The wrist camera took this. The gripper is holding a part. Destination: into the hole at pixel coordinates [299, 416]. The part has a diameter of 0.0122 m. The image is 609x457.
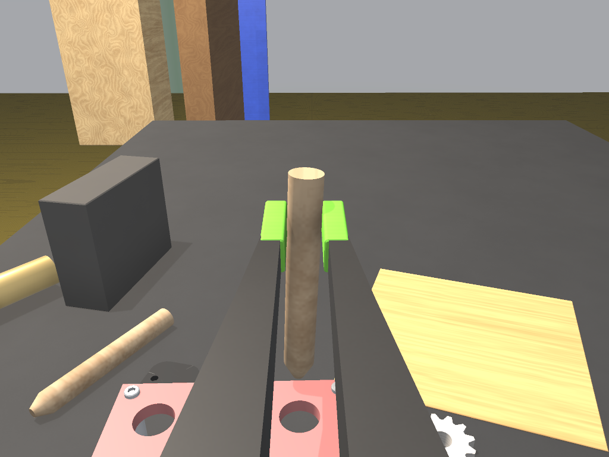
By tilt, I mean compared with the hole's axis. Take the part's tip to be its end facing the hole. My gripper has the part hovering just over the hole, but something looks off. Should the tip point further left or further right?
Further right.
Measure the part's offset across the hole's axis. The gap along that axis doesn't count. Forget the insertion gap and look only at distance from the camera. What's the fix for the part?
Move it toward the camera.
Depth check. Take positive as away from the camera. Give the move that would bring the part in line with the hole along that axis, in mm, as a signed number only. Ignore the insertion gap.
-17.6
